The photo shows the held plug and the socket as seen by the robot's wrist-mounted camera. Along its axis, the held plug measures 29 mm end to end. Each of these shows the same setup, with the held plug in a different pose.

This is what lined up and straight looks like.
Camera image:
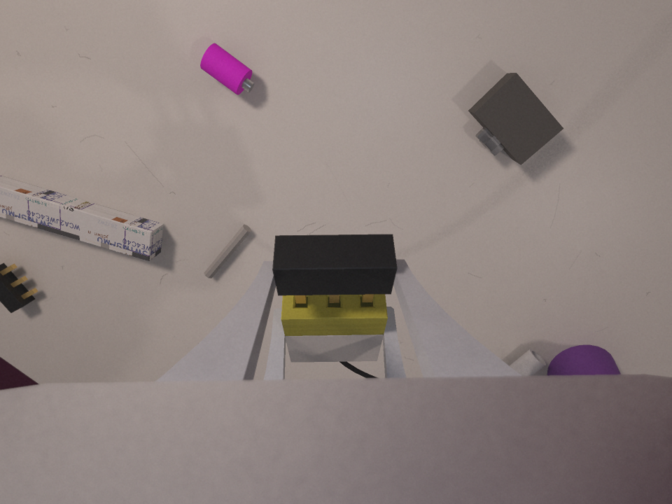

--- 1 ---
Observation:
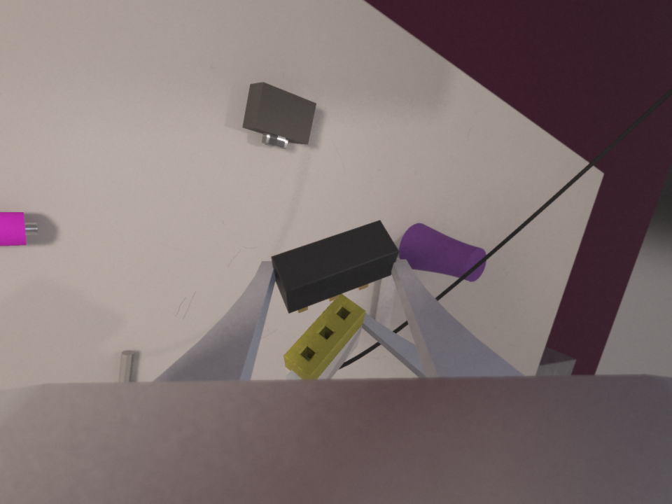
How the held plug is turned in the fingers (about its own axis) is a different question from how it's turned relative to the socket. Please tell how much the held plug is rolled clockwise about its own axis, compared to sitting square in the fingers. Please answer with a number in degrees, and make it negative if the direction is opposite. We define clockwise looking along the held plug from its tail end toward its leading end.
-23

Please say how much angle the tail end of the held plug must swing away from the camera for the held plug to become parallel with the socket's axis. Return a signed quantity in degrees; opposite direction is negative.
2

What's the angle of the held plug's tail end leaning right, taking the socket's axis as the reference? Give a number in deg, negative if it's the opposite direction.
0
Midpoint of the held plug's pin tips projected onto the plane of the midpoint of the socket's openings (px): (329, 329)
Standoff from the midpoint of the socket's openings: 30.0 mm

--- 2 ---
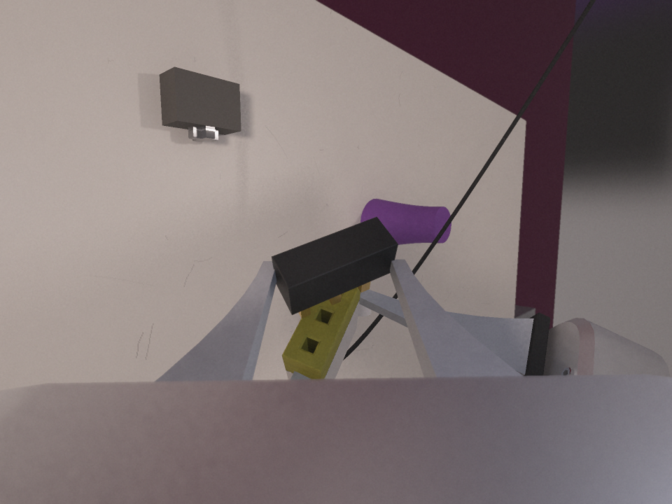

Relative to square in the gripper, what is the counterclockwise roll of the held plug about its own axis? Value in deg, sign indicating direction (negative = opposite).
26

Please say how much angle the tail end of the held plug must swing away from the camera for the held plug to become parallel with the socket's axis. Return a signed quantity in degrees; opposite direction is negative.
-2

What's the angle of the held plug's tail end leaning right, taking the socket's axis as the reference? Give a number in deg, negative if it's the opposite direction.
1
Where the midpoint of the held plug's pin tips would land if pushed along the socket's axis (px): (334, 300)
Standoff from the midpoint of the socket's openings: 0.5 mm

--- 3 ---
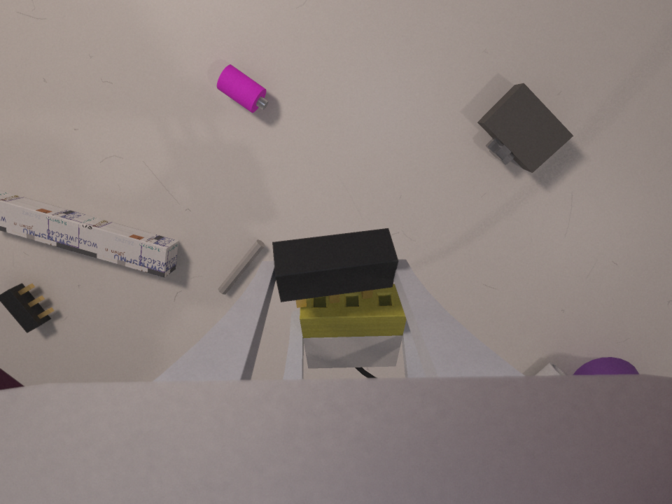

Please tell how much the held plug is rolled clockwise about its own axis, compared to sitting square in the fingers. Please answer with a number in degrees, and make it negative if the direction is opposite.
-8

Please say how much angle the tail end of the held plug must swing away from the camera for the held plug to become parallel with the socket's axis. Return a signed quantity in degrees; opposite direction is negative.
4

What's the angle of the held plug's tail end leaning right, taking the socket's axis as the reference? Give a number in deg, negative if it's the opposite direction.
2
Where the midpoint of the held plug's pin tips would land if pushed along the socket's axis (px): (334, 300)
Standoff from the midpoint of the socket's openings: 1.2 mm
